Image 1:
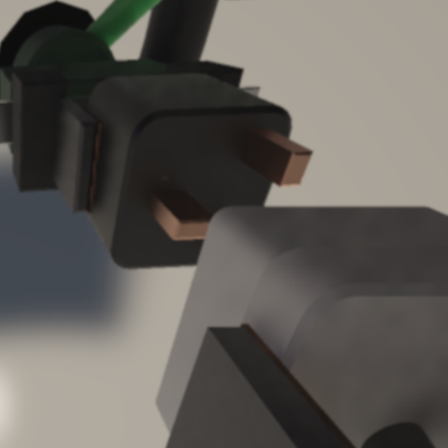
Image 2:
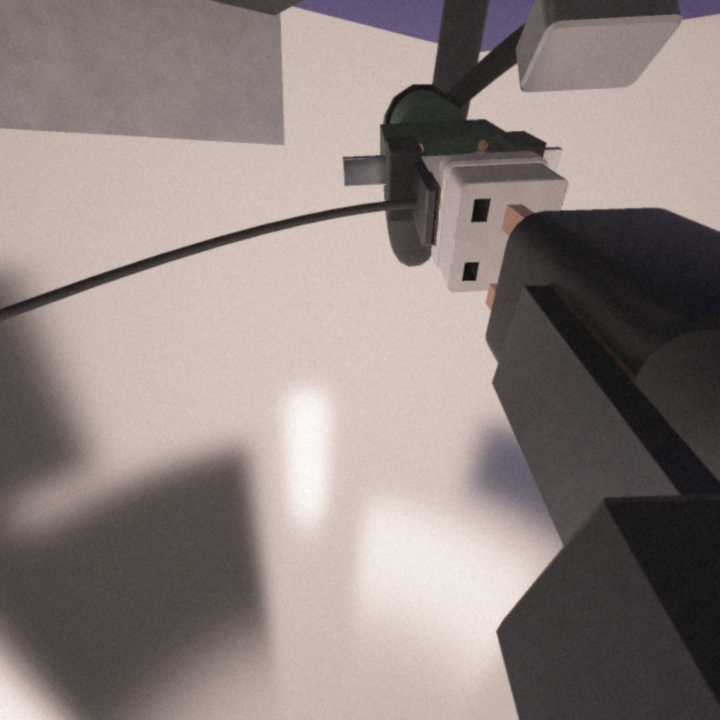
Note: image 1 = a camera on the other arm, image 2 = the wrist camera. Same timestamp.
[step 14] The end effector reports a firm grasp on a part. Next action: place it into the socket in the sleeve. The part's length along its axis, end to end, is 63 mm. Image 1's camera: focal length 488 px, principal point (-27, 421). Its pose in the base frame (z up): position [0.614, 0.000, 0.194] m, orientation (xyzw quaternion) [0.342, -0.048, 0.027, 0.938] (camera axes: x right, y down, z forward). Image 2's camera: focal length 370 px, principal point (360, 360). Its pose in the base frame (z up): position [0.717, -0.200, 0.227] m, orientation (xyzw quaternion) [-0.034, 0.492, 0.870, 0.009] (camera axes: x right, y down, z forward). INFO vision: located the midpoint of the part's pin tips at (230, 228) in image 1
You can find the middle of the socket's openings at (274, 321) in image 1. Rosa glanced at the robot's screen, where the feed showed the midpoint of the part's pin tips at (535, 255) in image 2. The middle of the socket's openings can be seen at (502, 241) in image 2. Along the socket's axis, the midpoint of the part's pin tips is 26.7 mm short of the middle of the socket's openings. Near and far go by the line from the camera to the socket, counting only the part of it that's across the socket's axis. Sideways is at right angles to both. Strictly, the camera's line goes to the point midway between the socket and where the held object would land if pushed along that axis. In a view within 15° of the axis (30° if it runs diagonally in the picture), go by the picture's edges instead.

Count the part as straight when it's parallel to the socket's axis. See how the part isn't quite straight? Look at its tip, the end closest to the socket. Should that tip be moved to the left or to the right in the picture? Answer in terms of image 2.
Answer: Right

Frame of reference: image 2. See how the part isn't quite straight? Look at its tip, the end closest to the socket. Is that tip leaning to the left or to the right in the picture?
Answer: Left

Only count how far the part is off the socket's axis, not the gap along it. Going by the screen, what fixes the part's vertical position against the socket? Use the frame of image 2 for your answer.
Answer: Bring it lower

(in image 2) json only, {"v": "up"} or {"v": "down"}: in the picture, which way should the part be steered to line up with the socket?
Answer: {"v": "down"}

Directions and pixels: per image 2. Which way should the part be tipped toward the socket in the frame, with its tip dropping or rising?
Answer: rising

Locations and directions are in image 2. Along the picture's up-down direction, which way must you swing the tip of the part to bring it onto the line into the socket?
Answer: Upward

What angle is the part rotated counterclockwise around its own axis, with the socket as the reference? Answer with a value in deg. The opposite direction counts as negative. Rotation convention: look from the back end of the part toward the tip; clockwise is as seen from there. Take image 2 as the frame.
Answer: -2

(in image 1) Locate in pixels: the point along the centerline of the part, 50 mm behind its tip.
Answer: (155, 159)

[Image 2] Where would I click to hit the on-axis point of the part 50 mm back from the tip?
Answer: (657, 367)

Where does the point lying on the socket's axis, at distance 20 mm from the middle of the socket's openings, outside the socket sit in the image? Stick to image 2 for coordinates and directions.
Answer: (522, 268)

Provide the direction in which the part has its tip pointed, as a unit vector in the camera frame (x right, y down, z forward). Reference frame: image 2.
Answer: [-0.05, -0.61, 0.79]

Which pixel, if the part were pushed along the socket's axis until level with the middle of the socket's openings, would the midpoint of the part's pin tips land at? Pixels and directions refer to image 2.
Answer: (506, 220)

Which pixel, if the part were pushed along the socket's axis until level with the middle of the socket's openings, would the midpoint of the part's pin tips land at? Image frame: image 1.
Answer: (294, 283)
